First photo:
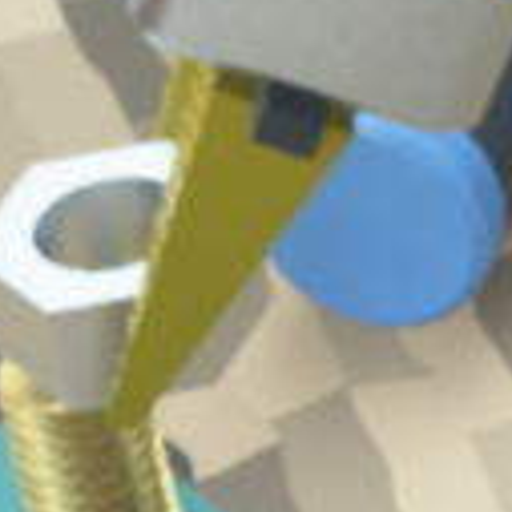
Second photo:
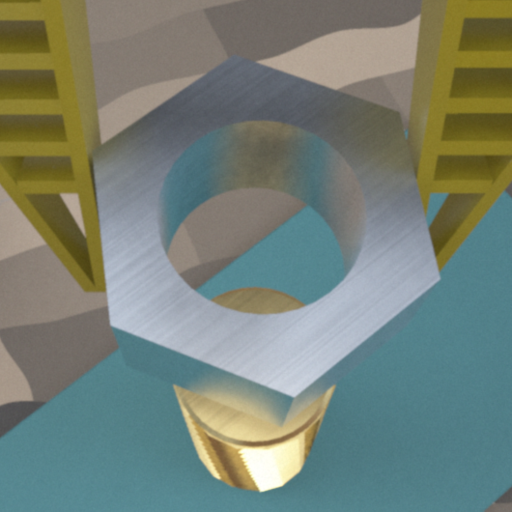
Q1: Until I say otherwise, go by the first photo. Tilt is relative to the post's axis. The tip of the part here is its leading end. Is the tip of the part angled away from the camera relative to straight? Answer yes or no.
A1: yes
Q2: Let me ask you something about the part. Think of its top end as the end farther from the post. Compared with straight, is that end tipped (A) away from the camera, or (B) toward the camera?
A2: B
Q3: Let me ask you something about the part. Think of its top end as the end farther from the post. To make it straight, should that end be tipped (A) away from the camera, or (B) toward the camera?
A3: A
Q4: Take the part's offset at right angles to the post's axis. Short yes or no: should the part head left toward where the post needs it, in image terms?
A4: Yes
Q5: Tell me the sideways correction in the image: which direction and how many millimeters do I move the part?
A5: Left, 11.6 mm
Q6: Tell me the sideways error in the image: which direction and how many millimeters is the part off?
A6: Right, 11.6 mm
